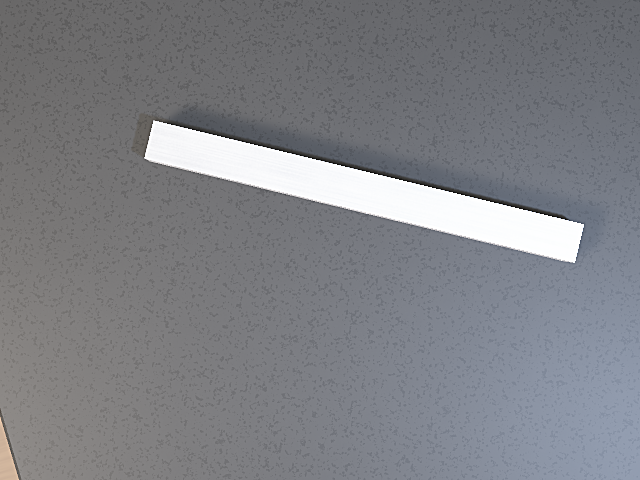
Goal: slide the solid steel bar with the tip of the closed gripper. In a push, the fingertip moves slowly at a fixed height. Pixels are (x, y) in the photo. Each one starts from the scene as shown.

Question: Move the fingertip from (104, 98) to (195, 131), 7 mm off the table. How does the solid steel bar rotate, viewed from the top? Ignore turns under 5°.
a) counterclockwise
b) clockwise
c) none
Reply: c

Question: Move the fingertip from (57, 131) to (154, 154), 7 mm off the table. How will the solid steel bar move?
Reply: It slides along with almost no turn.

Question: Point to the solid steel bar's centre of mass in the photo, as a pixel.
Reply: (363, 192)
